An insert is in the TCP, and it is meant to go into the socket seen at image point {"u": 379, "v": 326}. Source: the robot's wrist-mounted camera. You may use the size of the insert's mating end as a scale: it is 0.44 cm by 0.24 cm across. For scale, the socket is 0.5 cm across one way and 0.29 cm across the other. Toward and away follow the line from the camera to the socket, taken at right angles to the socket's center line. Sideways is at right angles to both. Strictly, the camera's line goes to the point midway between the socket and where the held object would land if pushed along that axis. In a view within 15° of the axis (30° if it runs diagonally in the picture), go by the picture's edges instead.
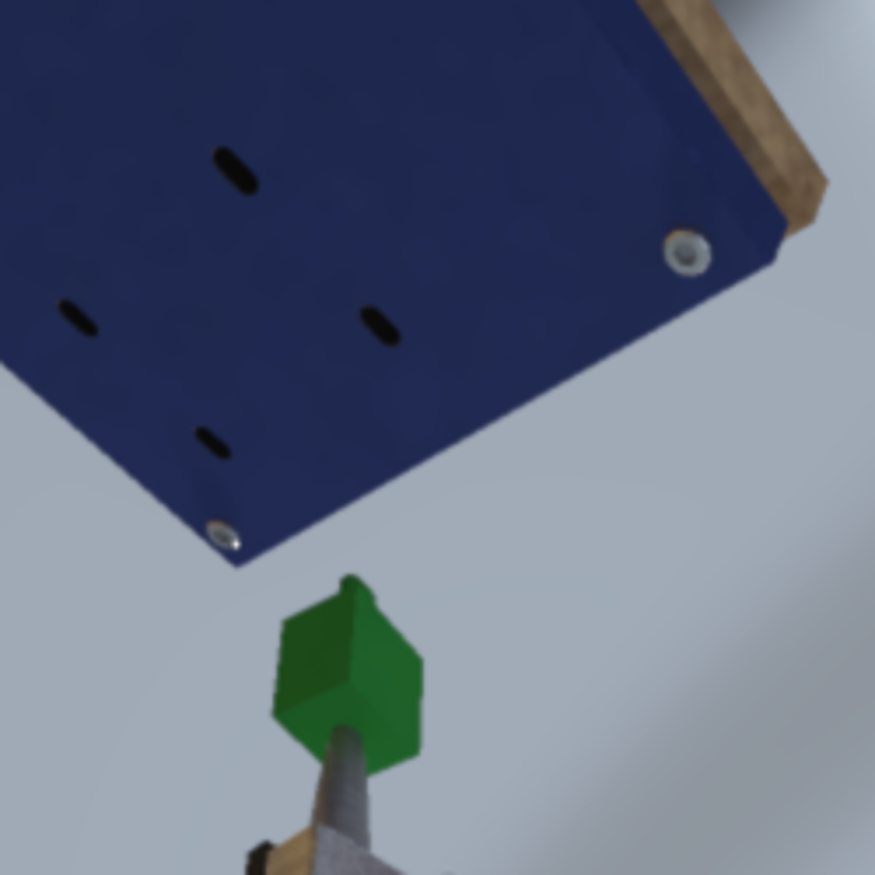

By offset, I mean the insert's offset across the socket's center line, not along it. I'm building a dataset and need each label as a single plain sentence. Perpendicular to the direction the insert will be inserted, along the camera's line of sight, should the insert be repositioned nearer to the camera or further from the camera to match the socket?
It should be repositioned nearer to the camera.
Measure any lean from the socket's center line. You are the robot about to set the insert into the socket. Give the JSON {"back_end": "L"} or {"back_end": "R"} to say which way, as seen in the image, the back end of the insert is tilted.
{"back_end": "R"}
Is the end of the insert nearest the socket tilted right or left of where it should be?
left
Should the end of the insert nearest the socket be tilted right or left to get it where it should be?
right
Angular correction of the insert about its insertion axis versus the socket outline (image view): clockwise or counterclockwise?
counterclockwise
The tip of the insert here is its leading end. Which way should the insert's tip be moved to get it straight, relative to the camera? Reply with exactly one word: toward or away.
toward
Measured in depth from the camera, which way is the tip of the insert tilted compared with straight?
Away from the camera
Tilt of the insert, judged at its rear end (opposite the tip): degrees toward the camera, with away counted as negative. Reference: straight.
15°
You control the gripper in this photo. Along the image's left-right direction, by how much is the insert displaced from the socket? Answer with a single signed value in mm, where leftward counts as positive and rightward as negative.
-10 mm
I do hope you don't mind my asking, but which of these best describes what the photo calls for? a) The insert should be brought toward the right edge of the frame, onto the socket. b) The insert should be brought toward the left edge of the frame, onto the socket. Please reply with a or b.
b
